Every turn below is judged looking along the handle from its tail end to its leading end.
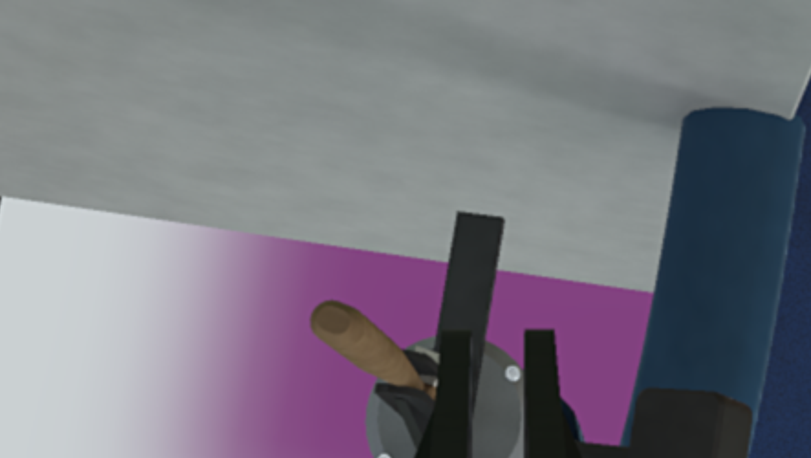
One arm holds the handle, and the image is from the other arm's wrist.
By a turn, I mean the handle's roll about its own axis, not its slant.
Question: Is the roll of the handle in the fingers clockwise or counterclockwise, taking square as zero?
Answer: Counterclockwise
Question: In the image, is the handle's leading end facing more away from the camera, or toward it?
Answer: Toward
